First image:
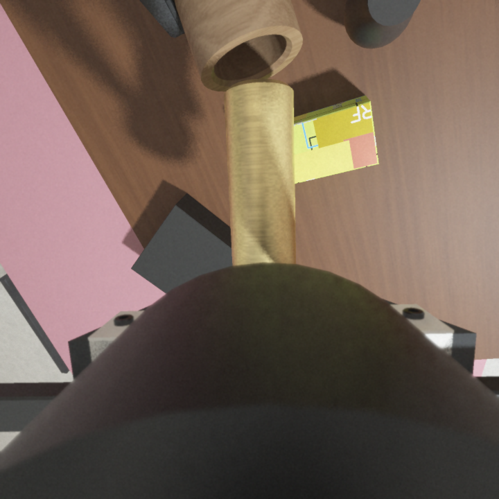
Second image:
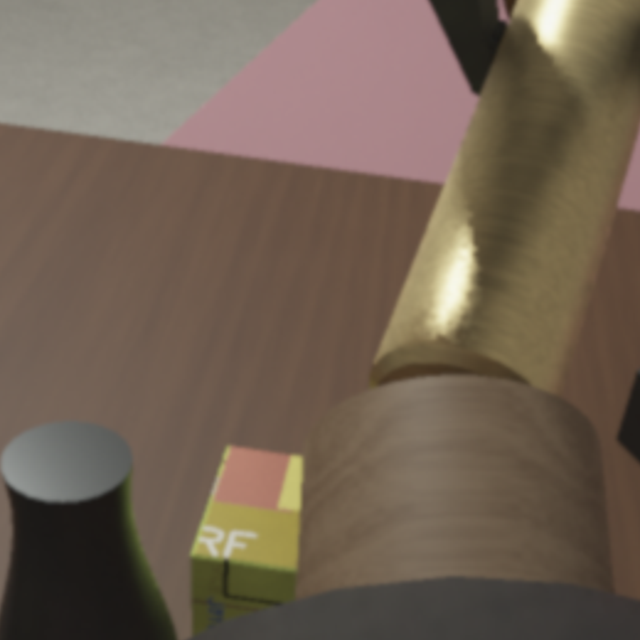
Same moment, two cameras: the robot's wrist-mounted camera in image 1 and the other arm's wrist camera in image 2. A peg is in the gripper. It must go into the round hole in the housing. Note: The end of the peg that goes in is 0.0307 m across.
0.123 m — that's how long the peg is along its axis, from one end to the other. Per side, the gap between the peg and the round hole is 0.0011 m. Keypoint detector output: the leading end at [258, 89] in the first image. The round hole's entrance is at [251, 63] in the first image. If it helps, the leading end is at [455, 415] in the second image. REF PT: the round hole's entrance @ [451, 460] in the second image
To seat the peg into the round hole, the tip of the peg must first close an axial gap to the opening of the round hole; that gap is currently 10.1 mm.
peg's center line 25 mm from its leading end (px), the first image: [260, 148]
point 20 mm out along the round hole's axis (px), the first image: [266, 108]
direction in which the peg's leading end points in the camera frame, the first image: [-0.04, -0.99, -0.17]
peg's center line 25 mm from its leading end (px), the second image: [496, 298]
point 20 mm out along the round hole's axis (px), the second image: [448, 354]
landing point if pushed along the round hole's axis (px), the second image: [457, 470]
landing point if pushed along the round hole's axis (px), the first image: [250, 67]
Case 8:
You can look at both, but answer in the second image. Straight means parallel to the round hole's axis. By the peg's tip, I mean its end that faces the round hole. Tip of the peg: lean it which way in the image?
Right
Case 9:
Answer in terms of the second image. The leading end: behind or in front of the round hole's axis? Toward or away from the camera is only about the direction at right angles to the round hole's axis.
behind
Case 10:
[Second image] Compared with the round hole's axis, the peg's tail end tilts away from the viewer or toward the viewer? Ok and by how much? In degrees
1.4° away
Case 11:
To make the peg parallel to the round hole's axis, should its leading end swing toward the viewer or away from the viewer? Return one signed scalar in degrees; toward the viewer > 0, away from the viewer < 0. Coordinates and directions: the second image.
-1.4
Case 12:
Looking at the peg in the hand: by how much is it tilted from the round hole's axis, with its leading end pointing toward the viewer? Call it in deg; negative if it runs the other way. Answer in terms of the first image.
2.2
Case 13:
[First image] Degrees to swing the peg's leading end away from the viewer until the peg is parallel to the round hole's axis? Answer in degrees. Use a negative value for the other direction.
2.2
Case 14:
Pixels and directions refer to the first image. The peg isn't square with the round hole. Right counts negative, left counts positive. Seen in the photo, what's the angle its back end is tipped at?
17.2°
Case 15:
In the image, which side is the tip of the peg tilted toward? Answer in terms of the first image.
Right
